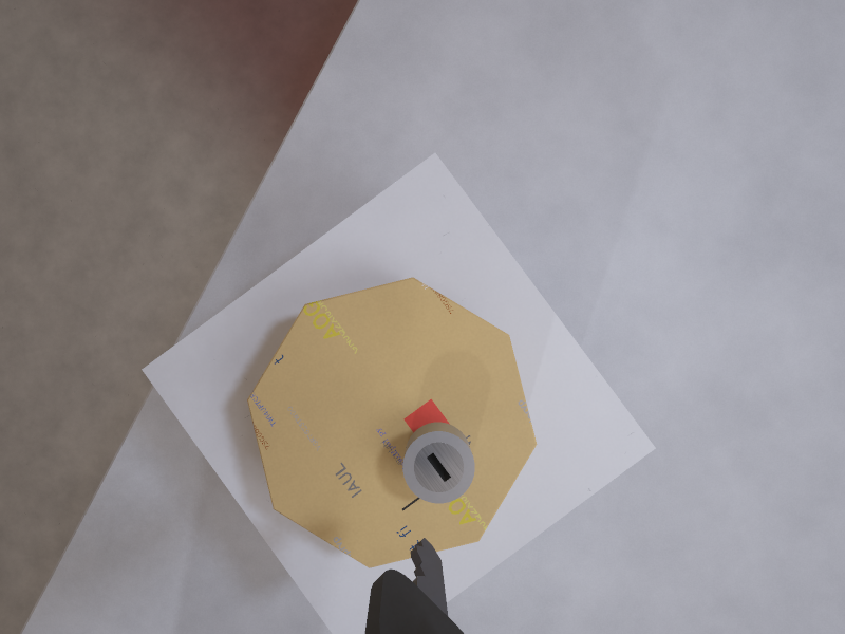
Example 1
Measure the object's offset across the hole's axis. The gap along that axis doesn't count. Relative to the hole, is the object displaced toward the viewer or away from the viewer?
Away from the viewer
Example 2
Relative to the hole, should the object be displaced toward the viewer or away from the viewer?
Toward the viewer
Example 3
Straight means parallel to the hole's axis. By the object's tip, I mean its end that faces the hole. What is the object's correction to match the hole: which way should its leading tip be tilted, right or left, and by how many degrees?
Right, 2 degrees
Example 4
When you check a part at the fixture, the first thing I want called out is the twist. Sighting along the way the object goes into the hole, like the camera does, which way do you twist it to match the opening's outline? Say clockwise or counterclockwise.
clockwise
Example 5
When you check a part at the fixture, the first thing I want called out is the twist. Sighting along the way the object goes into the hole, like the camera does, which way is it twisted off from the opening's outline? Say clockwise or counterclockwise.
counterclockwise
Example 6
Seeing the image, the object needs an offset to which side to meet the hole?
The right
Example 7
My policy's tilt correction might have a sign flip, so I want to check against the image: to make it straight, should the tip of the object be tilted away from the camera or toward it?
The tip should be tilted away from the camera.
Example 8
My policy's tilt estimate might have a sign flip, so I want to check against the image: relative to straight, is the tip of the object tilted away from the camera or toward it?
The tip is tilted toward the camera.
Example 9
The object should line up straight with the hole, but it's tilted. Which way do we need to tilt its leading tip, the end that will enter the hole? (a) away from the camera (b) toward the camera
a
